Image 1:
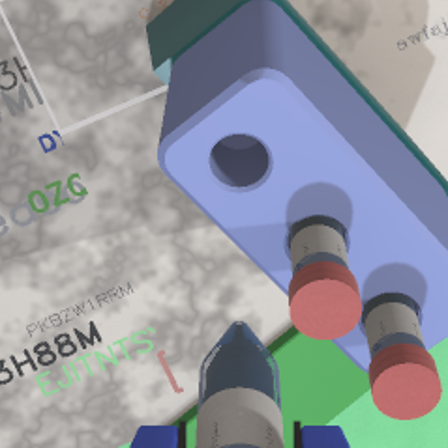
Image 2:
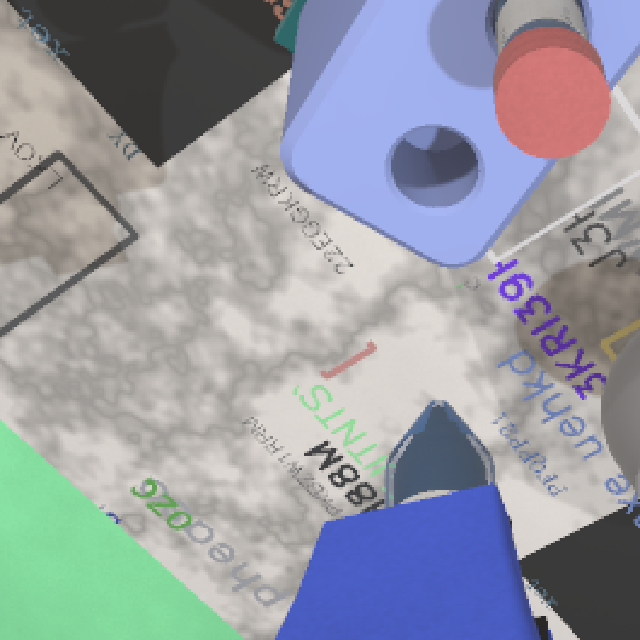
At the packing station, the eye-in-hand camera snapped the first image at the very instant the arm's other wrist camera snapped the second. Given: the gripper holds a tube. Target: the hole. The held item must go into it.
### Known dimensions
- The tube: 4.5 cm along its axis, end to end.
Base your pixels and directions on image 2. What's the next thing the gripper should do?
It's lined up and straight, so guide it straight in.
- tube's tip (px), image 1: x=239, y=328
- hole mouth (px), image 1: x=239, y=162
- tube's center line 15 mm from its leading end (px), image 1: x=239, y=390
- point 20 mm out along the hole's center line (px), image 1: x=238, y=209
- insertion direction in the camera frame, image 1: [0.00, -0.33, 0.94]
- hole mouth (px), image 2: x=435, y=171
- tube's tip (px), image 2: x=439, y=409
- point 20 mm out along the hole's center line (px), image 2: x=437, y=240
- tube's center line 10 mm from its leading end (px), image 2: x=440, y=462
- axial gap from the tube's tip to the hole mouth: 59.2 mm
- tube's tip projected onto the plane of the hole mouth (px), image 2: x=432, y=171
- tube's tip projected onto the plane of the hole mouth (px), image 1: x=239, y=161
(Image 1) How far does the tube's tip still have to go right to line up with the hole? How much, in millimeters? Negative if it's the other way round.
-0.1
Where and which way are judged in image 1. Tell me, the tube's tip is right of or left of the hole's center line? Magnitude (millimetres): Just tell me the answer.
0.1 mm right
